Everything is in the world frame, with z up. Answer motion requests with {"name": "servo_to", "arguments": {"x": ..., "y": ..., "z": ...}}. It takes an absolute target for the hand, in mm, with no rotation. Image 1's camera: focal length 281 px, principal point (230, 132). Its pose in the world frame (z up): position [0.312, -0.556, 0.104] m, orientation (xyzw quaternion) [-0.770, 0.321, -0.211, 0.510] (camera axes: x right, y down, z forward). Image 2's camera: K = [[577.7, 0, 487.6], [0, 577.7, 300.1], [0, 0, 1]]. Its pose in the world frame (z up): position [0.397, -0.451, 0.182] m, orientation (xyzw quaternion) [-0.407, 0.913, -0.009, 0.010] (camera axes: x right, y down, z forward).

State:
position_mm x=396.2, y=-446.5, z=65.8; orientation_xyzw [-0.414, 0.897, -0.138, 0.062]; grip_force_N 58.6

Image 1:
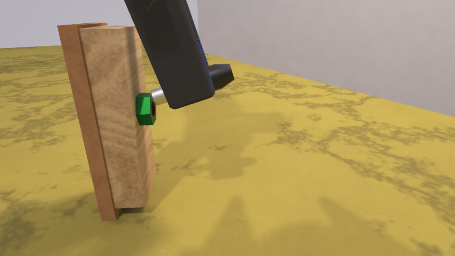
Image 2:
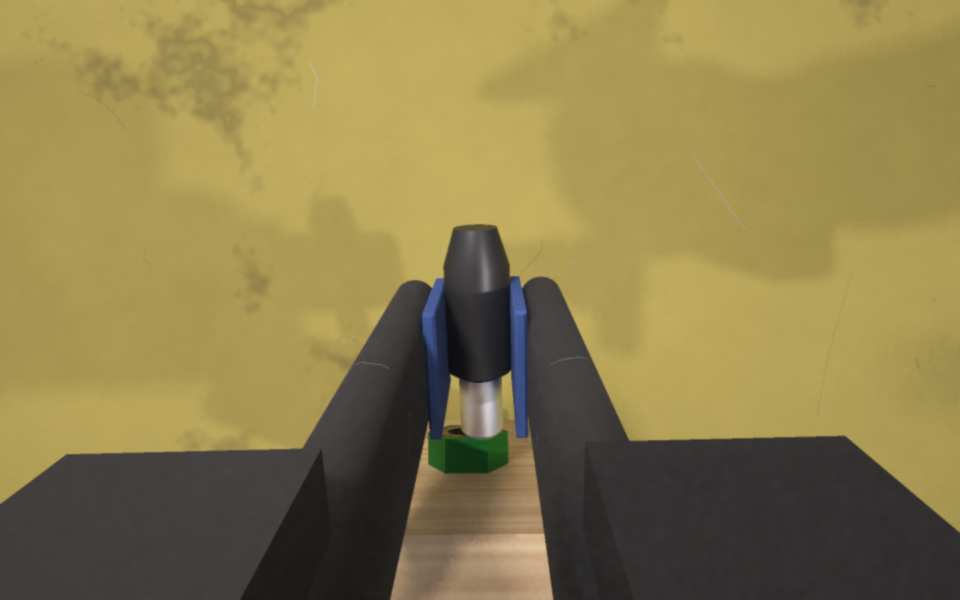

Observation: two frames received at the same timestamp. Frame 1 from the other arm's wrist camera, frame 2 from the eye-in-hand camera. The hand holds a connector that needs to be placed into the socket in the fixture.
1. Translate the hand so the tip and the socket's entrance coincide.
{"name": "servo_to", "arguments": {"x": 397.5, "y": -443.4, "z": 59.3}}
